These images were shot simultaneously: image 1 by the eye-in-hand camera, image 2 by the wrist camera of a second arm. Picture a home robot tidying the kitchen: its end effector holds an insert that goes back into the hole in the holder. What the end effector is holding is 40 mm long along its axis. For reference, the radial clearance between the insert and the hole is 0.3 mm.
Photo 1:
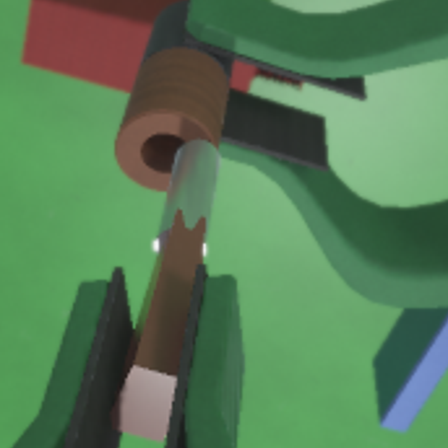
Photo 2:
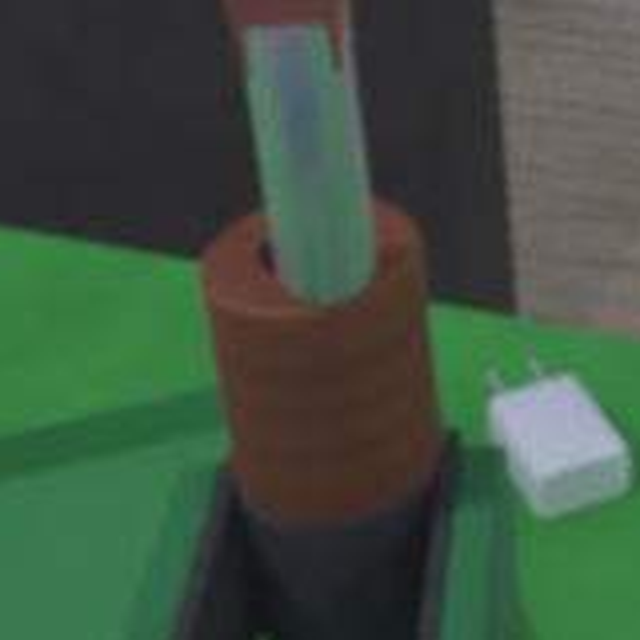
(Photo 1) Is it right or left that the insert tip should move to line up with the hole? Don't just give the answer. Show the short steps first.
Leading end at [199, 153], hole at [165, 153]
Gap along the axis ≈ 0.1 mm
Pushed straight in, it lands at [199, 152]
Its miss has a component of 33.1 px right
Scale that way ≈ 7.61 px/mm
Offset = 33.1 / 7.61 = 4.3 mm
Final answer: Left

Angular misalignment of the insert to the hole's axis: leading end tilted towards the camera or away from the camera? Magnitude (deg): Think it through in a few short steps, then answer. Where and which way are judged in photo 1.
Leading end at [199, 153]
30 mm back along its center line: [164, 325]
If it were straight, that would be at [164, 325]
The difference has a component of 0.0 px towards the camera
At about 6.98 px/mm, that's 0.0 / 6.98 = 0.0 mm
Its tail end leans asin(0.0 / 30) = 0° that way
Final answer: 0°
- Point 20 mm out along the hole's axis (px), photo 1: [138, 259]
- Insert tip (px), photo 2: [329, 281]
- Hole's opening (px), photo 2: [310, 248]
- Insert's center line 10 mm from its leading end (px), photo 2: [309, 136]
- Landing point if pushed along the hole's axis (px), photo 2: [330, 284]

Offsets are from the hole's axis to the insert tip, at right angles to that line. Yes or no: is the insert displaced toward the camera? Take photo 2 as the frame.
Yes

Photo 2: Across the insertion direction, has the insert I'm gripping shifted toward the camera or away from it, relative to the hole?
It has shifted toward the camera.
